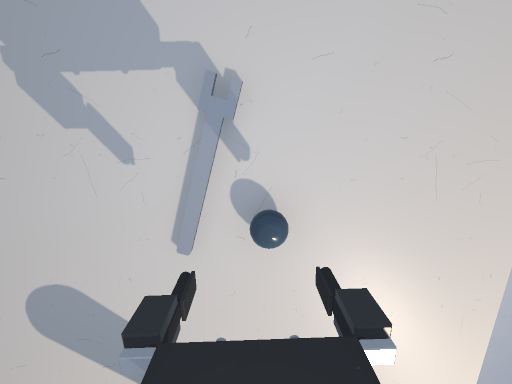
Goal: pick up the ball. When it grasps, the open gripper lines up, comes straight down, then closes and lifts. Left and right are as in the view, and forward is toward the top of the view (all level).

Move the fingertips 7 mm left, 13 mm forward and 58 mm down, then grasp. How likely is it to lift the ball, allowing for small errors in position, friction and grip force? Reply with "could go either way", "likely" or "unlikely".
likely
